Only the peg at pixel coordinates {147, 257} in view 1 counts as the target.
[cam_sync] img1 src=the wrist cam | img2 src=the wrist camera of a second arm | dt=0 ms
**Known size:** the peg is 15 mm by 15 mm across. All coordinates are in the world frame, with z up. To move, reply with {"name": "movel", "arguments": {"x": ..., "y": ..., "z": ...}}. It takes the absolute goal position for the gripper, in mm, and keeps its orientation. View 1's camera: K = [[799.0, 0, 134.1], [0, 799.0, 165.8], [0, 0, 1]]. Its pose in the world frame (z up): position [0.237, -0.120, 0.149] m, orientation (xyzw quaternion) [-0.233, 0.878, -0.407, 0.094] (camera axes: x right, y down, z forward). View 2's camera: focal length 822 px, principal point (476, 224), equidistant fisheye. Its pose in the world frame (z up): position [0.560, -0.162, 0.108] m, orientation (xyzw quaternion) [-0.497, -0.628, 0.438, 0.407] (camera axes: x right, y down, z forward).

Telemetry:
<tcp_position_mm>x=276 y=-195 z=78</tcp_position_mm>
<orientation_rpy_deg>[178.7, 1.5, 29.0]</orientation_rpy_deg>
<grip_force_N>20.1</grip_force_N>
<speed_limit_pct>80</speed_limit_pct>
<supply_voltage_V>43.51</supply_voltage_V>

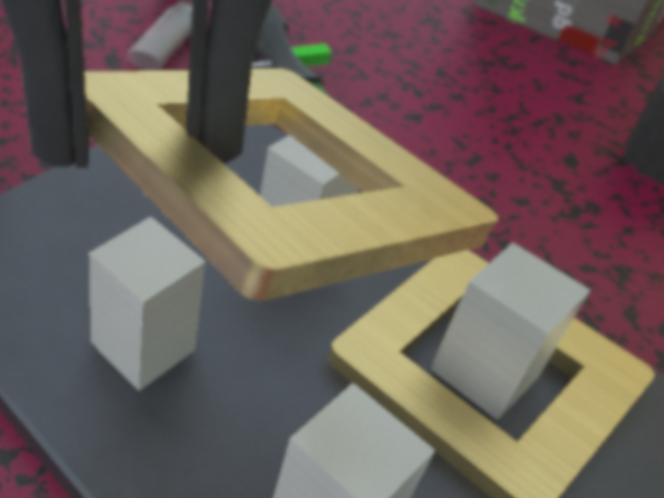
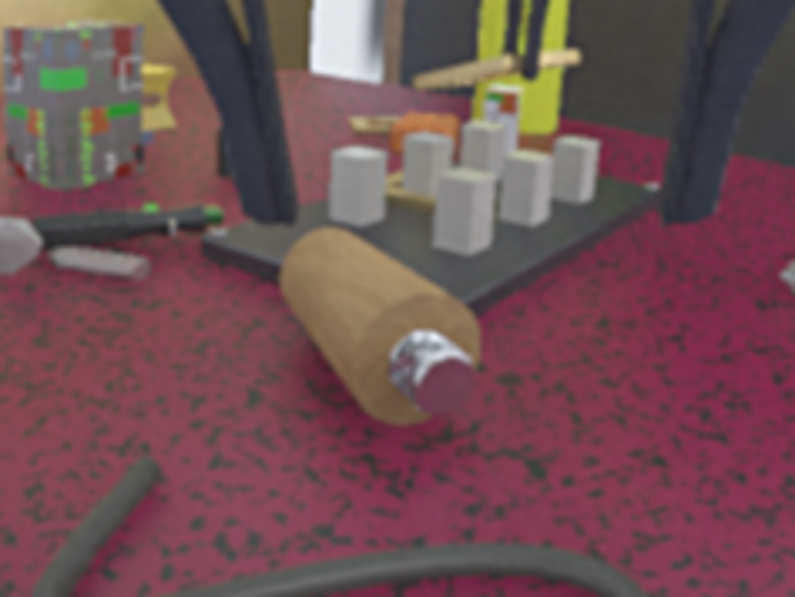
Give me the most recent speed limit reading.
80%

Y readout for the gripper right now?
-195

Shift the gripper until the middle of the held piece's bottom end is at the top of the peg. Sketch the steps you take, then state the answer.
Now at x=276 y=-195 z=78
Move by x=21 y=-5 z=-34
x: 276 + 21 = 297
y: -195 - 5 = -200
z: 78 - 34 = 44
So: {"name": "movel", "arguments": {"x": 297, "y": -200, "z": 44}}
